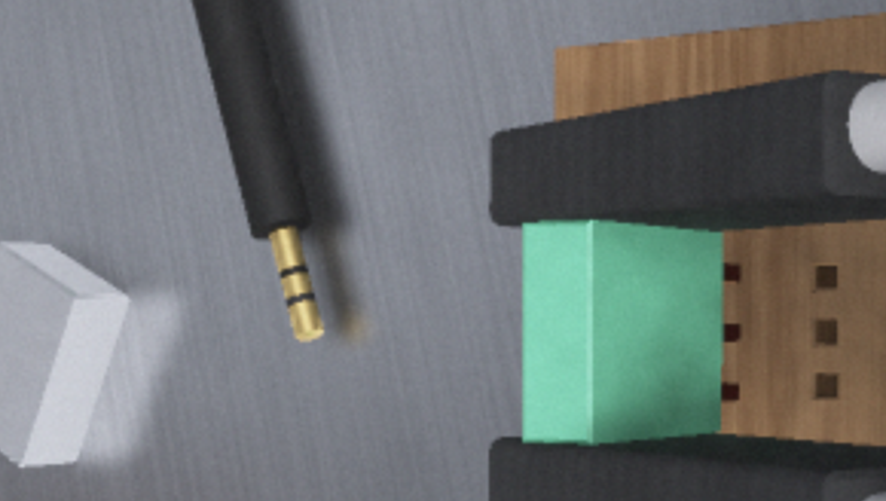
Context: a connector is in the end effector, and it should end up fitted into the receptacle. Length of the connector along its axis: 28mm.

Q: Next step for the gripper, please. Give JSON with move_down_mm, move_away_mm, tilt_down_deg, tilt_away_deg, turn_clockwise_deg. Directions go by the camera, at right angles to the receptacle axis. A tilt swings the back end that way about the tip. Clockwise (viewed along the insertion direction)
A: {"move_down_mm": -0.1, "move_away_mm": 0.0, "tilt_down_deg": 0, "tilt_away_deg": 0, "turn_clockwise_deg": 0}

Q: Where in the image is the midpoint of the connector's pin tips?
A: (732, 332)

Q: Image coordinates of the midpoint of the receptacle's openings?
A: (825, 331)

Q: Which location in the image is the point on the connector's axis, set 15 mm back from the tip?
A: (644, 332)

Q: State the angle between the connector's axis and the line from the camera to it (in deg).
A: 27

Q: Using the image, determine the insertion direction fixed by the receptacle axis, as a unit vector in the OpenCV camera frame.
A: [0.59, 0.00, 0.81]

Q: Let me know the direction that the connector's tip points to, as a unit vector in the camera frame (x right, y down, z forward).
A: [0.59, 0.00, 0.81]

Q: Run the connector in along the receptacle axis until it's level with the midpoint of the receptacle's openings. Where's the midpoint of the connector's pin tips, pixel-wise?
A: (824, 332)

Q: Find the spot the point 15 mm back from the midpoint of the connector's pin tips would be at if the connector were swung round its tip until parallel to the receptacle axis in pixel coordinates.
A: (644, 332)
